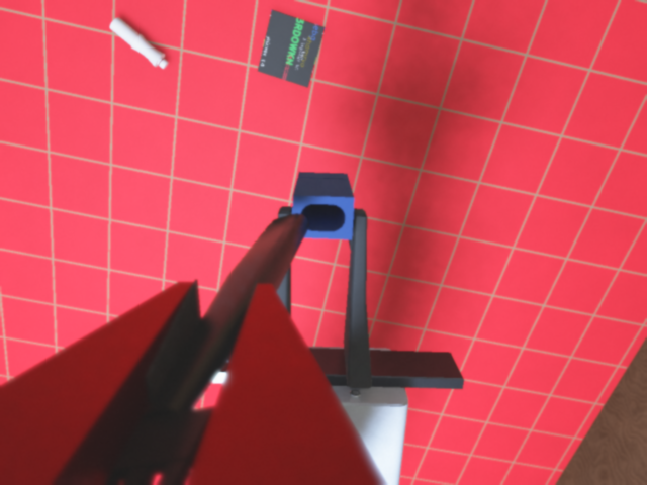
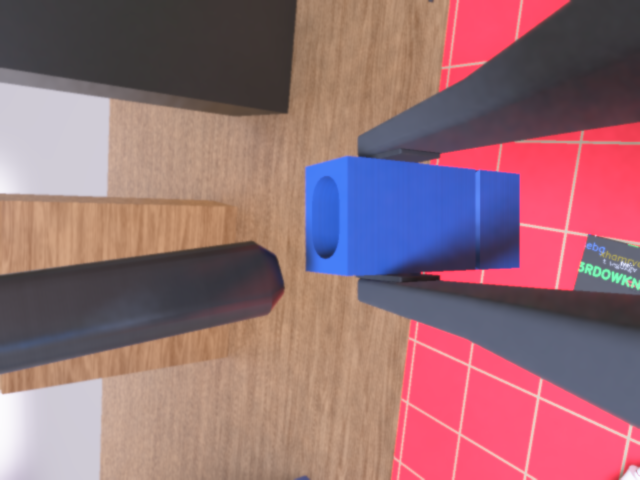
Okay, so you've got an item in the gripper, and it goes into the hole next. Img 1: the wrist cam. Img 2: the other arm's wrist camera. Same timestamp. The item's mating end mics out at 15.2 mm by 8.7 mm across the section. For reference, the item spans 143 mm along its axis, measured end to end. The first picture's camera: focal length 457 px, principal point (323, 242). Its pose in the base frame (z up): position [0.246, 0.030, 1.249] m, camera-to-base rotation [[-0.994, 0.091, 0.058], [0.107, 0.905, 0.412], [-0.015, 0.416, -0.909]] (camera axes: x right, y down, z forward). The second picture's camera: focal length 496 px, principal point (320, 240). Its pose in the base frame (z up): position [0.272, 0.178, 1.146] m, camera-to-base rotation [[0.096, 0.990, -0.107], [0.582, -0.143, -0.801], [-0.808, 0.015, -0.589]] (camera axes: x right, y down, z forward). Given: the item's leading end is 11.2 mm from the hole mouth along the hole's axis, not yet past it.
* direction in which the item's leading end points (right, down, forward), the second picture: [0.85, -0.12, 0.51]
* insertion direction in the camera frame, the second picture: [0.86, 0.00, 0.51]
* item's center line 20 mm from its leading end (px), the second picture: (177, 292)
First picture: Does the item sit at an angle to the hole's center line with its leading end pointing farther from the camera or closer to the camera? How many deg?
1° closer
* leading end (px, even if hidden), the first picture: (290, 224)
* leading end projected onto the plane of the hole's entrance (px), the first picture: (292, 215)
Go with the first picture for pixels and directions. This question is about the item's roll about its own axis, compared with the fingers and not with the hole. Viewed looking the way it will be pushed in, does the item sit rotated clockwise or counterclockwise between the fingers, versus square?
counterclockwise
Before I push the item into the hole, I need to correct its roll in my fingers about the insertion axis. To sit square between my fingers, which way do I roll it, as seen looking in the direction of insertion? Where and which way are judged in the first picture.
Clockwise
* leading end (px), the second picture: (276, 274)
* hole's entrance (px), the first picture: (322, 218)
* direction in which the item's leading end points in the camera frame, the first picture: [0.12, -0.33, 0.94]
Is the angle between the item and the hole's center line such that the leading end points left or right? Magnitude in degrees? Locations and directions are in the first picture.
7° right
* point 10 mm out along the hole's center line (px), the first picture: (322, 225)
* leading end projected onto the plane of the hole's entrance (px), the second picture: (323, 272)
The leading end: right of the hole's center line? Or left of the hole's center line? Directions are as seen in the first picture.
left
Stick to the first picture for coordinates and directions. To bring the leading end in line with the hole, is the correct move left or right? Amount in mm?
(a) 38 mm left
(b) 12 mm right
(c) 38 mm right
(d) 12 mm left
b
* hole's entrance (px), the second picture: (325, 217)
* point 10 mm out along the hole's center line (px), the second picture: (282, 216)
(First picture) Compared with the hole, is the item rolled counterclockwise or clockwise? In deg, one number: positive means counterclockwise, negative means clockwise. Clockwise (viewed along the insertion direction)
+20
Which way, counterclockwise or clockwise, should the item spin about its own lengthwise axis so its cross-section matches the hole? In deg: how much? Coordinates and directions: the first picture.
20° clockwise
